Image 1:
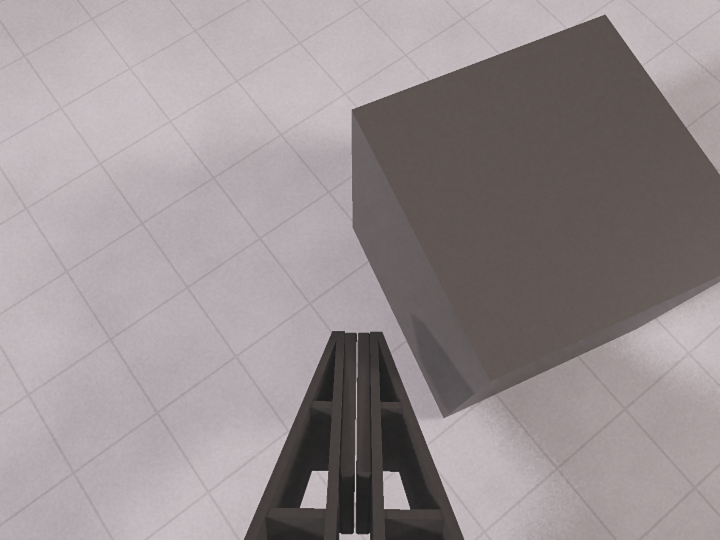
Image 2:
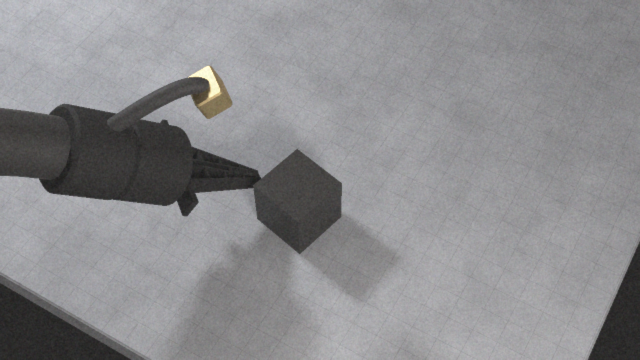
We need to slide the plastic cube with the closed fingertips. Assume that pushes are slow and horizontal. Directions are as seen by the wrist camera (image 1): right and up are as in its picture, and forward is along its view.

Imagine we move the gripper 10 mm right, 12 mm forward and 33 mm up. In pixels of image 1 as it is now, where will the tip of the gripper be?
[400, 209]

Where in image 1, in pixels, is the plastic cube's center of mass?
[516, 236]

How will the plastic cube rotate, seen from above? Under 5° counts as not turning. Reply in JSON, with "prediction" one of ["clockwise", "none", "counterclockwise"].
{"prediction": "clockwise"}

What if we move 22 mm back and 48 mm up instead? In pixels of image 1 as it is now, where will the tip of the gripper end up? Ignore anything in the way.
[356, 105]

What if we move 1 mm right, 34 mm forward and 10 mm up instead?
[362, 302]

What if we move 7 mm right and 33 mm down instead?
[392, 519]
